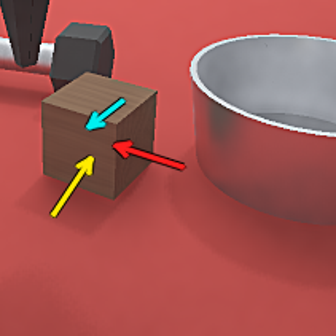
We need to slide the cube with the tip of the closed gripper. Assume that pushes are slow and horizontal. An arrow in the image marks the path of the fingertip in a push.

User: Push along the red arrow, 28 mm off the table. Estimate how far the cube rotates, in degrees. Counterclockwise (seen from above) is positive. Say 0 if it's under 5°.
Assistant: -15
